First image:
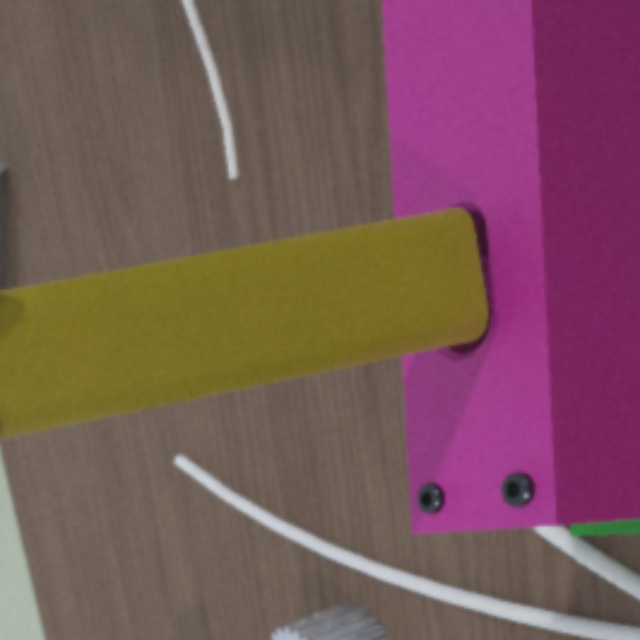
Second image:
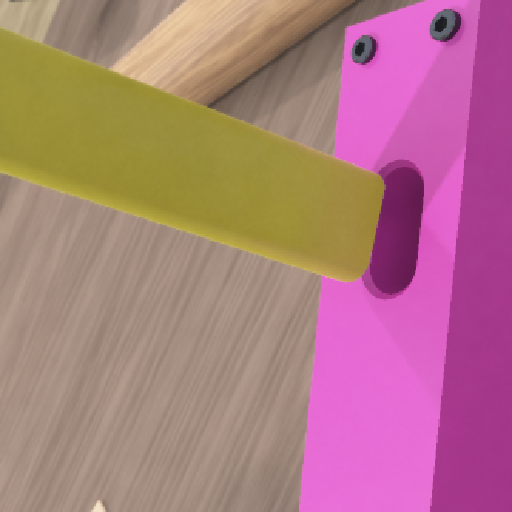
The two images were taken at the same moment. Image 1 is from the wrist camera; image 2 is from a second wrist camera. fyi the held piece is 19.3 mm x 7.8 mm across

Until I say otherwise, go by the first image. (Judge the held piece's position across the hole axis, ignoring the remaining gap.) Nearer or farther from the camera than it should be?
nearer

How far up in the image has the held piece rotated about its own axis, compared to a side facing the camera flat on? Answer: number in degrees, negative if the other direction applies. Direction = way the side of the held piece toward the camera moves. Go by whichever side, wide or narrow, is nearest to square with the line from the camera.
9

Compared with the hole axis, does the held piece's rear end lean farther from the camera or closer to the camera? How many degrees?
2° farther

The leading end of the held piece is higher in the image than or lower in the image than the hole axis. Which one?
higher

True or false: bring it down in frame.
True

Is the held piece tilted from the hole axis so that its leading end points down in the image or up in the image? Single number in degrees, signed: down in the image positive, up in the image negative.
-9

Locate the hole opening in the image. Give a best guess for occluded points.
[458, 282]

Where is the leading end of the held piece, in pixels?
[466, 274]

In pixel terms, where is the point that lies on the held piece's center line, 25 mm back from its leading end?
[312, 304]

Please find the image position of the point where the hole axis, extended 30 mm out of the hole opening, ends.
[282, 285]

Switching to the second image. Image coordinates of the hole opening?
[391, 229]

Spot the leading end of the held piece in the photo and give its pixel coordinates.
[361, 228]

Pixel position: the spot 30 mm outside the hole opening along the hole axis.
[239, 207]

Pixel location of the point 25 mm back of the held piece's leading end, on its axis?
[247, 188]

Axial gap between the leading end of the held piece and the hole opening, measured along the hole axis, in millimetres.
2.4 mm

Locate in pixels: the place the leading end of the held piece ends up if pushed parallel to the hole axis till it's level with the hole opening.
[372, 230]

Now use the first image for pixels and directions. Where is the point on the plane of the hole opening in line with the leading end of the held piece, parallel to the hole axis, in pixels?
[479, 274]
